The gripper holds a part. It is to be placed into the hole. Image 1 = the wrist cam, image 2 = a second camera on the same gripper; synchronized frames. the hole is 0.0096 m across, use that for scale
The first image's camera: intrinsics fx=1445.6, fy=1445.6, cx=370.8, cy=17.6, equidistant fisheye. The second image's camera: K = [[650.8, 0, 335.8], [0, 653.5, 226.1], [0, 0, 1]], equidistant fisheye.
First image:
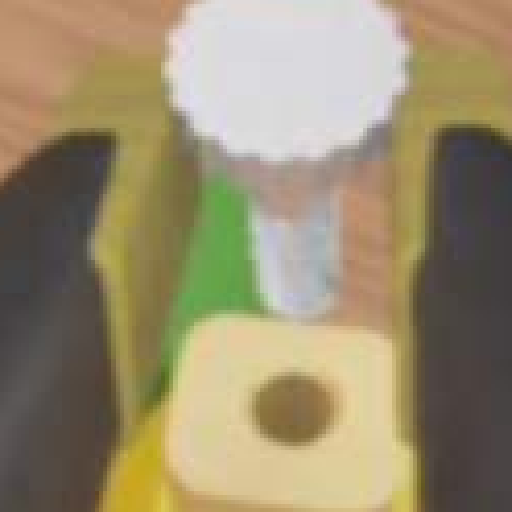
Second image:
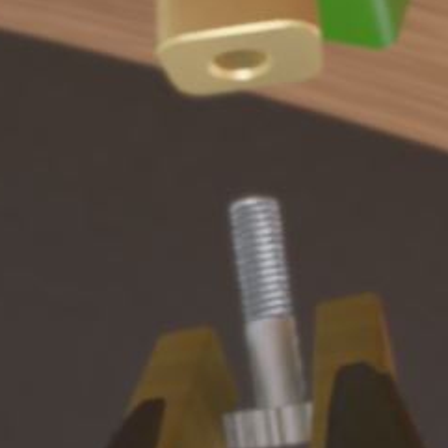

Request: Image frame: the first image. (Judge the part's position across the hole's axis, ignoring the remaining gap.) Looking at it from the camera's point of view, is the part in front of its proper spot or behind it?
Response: behind

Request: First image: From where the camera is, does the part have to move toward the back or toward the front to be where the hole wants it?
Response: front

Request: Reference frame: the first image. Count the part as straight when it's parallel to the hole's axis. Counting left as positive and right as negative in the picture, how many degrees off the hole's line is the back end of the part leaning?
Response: 3°

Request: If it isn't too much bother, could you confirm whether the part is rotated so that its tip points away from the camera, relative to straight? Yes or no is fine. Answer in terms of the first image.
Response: Yes
